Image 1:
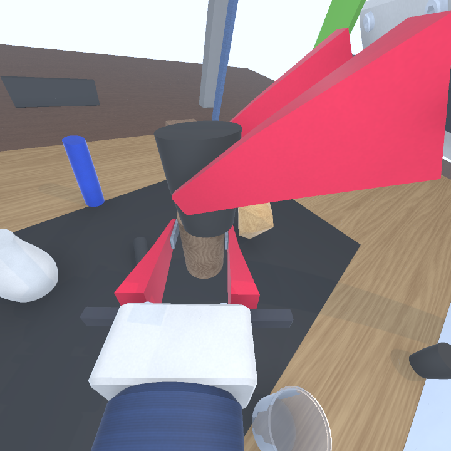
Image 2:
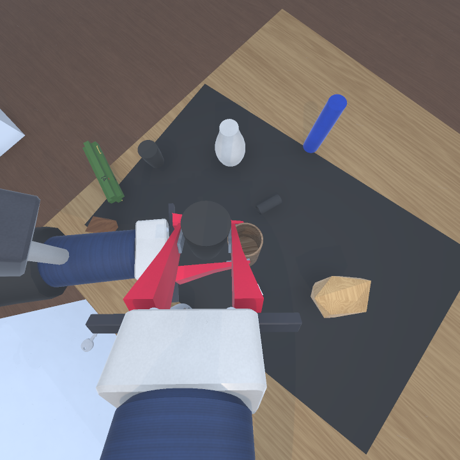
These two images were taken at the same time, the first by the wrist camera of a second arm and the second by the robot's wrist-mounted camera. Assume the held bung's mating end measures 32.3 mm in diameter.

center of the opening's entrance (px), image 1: (201, 212)
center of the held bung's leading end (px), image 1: (208, 221)
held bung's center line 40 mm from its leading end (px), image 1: (199, 142)
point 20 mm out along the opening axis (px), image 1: (199, 190)
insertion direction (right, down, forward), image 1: [-0.03, 0.69, 0.73]
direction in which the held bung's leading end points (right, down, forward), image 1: [0.04, 0.80, 0.60]
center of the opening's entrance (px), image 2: (245, 239)
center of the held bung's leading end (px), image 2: (206, 245)
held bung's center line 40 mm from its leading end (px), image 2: (206, 225)
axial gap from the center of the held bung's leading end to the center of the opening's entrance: 27.5 mm
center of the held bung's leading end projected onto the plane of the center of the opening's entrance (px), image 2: (210, 252)
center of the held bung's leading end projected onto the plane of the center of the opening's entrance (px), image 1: (209, 252)

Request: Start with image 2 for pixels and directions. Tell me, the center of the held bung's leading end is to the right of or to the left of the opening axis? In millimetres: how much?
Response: left, 34.7 mm

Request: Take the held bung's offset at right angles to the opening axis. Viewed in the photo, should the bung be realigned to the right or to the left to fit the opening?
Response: Right

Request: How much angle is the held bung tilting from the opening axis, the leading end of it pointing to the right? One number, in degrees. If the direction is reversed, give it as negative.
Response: -9

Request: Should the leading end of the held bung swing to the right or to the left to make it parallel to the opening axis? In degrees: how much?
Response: right, 9 degrees

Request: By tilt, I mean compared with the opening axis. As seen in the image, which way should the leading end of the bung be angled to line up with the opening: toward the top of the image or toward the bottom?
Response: top

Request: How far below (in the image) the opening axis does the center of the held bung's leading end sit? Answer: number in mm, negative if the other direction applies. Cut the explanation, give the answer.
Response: 12.7

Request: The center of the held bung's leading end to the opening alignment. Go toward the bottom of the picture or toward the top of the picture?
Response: up

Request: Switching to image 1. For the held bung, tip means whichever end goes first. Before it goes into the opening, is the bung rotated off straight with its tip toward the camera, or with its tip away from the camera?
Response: It's rotated with its tip toward the camera.
